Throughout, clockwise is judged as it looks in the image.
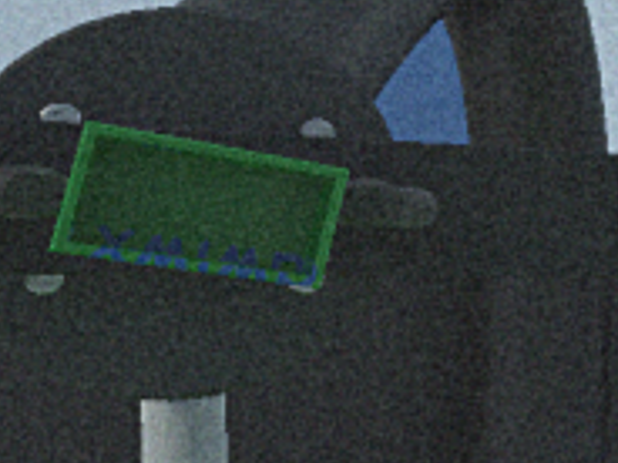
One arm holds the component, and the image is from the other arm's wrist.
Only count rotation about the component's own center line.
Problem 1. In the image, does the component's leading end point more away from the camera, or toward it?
toward

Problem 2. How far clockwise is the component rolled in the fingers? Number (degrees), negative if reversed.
8.8
